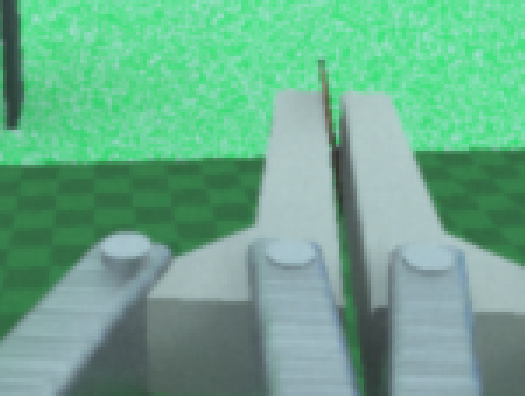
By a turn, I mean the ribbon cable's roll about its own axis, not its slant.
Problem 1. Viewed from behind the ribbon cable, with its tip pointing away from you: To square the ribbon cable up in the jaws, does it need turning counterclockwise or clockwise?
clockwise
